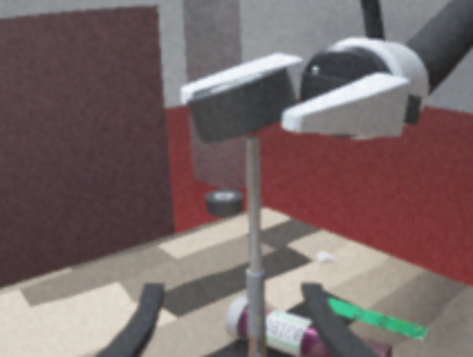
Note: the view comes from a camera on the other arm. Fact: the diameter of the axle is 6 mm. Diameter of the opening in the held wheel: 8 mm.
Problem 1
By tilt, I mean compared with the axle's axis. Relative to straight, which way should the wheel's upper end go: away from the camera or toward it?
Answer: Its upper end should go toward the camera.
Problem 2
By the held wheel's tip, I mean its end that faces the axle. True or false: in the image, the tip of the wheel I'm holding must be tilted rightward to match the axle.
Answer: False
